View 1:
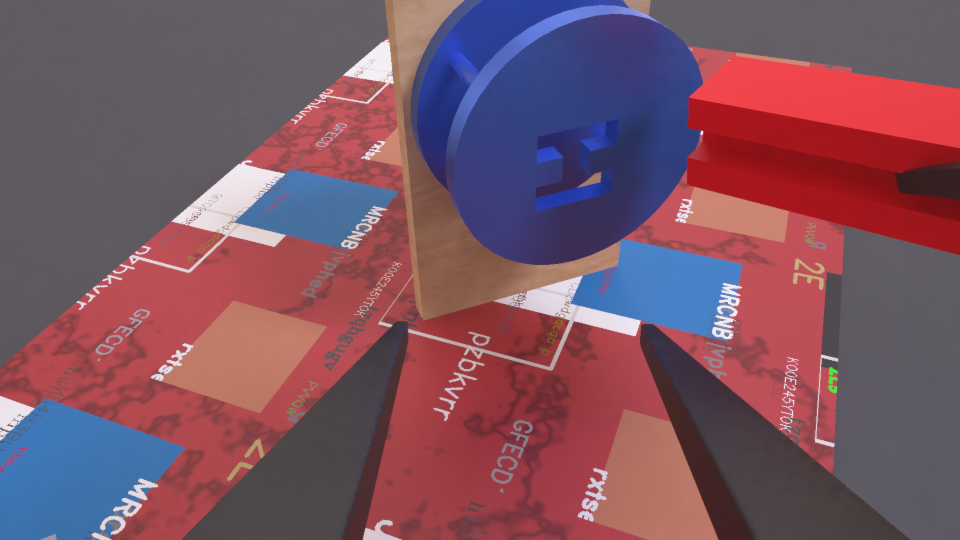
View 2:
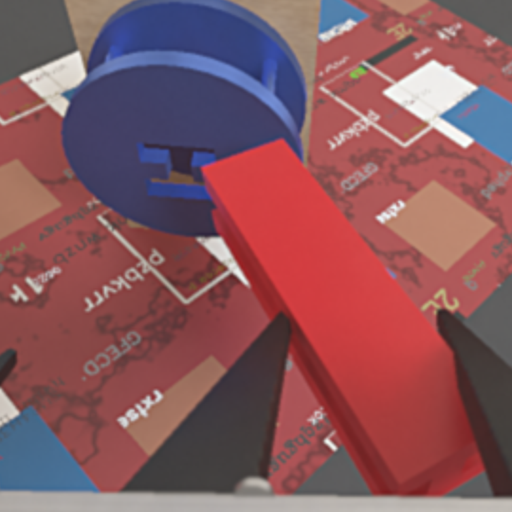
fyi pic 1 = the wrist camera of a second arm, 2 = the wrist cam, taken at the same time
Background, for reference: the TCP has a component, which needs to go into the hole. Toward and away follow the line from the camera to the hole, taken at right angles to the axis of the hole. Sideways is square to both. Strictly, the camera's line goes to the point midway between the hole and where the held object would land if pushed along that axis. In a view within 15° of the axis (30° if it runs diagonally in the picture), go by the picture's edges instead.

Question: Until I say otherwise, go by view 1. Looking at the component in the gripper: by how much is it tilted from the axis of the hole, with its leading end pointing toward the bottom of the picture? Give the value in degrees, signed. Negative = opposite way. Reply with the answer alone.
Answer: 25
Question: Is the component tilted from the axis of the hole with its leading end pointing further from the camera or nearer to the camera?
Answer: Nearer
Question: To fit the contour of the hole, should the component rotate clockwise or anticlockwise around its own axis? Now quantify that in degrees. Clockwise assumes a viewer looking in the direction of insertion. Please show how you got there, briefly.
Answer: Across its leading end, its midline runs from (708, 161) to (712, 75)
Matched to the hole, that would run from (706, 163) to (714, 74)
So it's rolled about 5° anticlockwise
Answer: Clockwise, 5°
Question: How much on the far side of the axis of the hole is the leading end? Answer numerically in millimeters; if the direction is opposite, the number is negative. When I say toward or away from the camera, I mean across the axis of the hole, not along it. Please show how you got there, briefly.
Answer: View 1: leading end at (710, 120), hole at (576, 166)
View 2: leading end at (248, 185), hole at (179, 173)
Let g be the gap along the axis, d the offset away from view 1's camera, and s the offset downward in view 1
s ≈ -34.6 mm
In view 1 it looks 15.9 mm out along the axis: 0.67 g + 0.74 d + 0.08 s = 15.9
In view 2 it looks 21.1 mm across the axis (right is positive): 0.86 d - 0.52 s = 21.1
Solving: g = 23.9 mm, d = 3.6 mm
Answer: 3.6
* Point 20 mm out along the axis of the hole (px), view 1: (608, 200)
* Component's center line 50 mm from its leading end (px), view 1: (909, 160)
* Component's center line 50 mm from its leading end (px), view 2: (324, 296)
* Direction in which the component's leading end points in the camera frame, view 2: [-0.48, -0.67, 0.57]
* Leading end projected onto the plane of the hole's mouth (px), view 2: (255, 134)
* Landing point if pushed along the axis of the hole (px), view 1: (663, 84)
